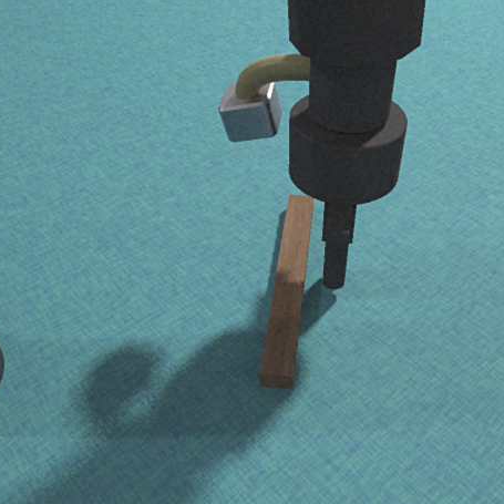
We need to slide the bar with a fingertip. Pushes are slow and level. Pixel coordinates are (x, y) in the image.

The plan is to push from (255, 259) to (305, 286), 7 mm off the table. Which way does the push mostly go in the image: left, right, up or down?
right

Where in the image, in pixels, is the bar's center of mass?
(290, 278)

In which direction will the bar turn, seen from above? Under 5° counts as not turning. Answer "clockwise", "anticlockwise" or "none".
none
